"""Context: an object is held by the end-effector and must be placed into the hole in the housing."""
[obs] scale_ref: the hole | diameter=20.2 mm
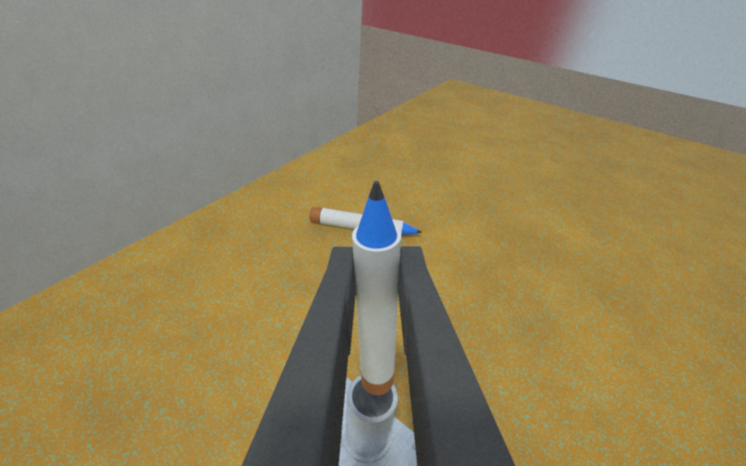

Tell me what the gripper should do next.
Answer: Tilt the object's upper end 5 deg right, pivoting on its lower end. Shift the object 4.2 mm closer to the camera. Then push it straight in.
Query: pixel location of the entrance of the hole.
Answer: (372, 395)
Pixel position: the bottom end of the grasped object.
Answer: (377, 380)
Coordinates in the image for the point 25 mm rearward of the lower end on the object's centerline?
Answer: (377, 351)
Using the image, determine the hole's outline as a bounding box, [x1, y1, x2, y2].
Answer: [351, 376, 393, 417]
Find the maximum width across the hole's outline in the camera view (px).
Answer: 42
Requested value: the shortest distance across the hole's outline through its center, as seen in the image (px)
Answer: 40
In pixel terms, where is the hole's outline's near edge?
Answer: (369, 416)
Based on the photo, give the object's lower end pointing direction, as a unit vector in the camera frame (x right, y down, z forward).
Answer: [0.01, 0.77, 0.64]
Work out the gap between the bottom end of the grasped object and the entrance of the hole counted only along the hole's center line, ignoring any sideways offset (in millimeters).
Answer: 7.4
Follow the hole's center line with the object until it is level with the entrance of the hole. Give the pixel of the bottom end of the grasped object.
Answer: (376, 387)
